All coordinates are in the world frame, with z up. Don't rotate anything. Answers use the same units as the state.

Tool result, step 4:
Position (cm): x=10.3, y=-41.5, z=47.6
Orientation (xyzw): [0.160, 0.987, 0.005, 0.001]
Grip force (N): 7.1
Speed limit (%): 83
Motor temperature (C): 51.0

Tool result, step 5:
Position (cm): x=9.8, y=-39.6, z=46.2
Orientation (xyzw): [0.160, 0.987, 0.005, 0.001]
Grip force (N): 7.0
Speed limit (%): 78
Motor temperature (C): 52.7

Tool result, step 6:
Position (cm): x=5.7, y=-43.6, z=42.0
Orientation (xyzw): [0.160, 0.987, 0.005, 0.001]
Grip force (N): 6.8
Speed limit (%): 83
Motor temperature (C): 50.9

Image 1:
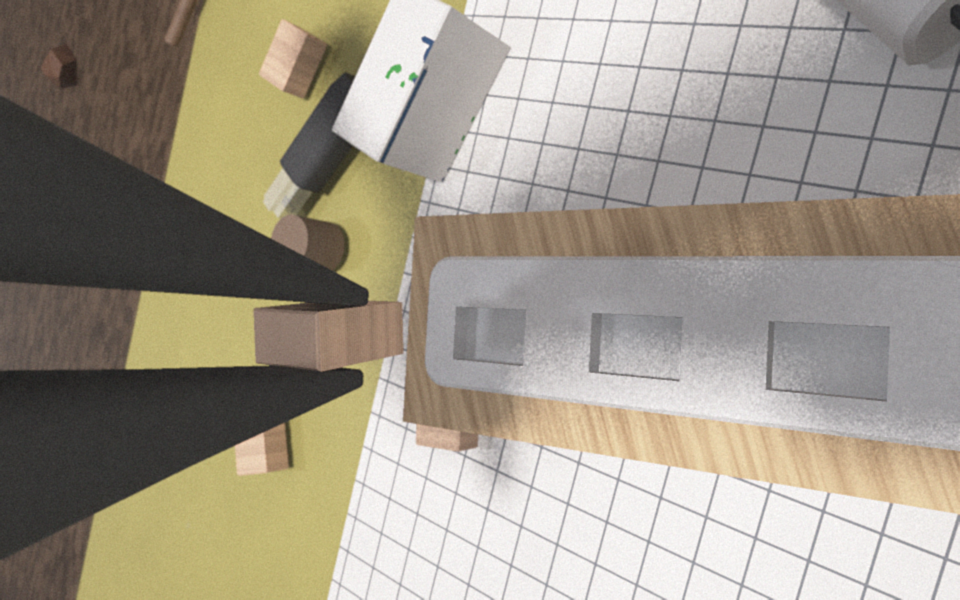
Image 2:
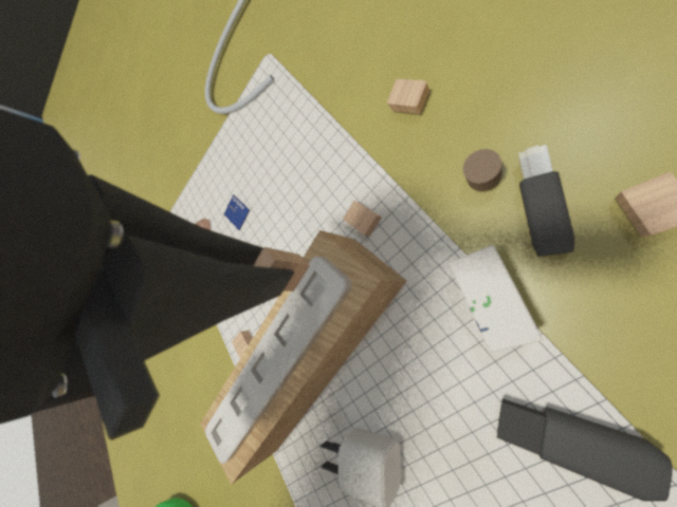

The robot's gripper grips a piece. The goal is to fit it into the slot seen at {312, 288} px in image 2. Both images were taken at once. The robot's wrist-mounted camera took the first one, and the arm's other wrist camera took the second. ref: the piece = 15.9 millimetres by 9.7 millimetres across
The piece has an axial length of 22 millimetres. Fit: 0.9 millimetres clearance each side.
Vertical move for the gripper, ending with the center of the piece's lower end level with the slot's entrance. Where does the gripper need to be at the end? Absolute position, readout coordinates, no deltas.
x=5.7, y=-43.6, z=39.7

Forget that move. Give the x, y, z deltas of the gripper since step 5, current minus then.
x=-4.1, y=-4.0, z=-4.2

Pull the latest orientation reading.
[0.160, 0.987, 0.005, 0.001]

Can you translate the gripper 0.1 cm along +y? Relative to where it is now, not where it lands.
x=0.0, y=0.1, z=0.0
